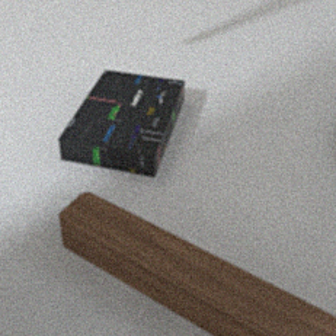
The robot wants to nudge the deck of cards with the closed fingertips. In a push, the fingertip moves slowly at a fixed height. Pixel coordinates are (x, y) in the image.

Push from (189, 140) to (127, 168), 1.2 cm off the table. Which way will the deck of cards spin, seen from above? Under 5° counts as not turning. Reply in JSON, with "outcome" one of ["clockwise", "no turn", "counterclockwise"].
{"outcome": "clockwise"}
